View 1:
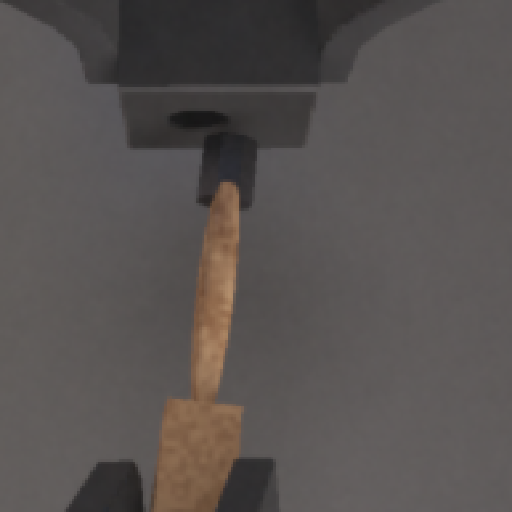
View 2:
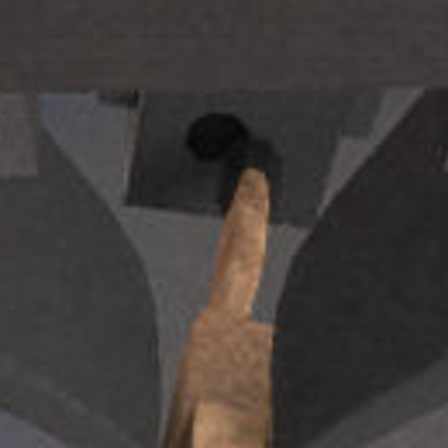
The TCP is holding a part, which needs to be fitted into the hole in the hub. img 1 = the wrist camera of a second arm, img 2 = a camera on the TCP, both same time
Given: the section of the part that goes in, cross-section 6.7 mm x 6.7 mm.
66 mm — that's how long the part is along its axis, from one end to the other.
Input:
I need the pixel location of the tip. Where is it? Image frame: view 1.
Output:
x=230, y=141

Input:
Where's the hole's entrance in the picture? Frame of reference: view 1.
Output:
x=198, y=120

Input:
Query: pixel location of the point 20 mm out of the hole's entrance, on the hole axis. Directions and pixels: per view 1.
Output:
x=198, y=276

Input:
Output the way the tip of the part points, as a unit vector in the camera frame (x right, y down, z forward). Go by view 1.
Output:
[0.11, -0.91, 0.39]

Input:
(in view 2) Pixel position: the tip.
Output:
x=251, y=159

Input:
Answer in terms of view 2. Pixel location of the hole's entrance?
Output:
x=217, y=139

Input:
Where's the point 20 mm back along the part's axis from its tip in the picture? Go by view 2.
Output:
x=237, y=267

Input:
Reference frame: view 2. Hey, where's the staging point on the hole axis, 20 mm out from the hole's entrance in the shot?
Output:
x=220, y=251

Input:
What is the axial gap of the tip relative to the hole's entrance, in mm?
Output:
2.8

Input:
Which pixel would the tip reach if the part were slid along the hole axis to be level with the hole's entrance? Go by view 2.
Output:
x=251, y=144

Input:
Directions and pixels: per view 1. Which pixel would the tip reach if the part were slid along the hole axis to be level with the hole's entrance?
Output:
x=230, y=120
